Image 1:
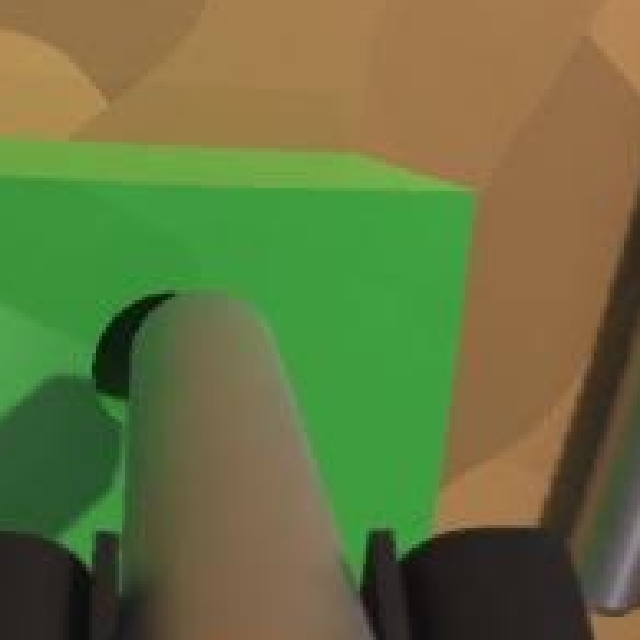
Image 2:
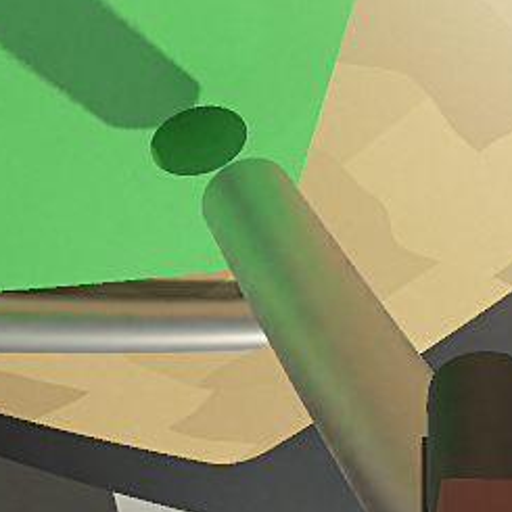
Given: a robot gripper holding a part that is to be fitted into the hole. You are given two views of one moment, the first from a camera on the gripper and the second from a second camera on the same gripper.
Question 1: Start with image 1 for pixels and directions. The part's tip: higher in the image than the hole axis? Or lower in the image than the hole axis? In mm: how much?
higher, 4.5 mm
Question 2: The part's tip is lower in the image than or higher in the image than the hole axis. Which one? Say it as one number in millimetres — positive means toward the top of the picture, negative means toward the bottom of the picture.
+4.5
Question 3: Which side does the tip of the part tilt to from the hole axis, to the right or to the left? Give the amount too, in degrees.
right, 18.6°
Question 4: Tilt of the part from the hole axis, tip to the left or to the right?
right
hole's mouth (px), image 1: (164, 363)
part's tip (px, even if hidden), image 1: (203, 355)
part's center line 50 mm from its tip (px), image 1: (225, 517)
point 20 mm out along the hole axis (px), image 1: (227, 414)
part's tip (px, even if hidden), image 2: (243, 193)
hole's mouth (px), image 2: (199, 142)
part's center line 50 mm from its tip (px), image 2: (369, 393)
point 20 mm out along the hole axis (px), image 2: (228, 232)
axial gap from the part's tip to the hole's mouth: 12.8 mm
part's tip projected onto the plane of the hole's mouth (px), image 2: (224, 138)
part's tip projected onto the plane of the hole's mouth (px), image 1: (163, 326)
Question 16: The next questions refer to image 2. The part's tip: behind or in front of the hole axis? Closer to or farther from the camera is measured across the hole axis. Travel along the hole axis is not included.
behind
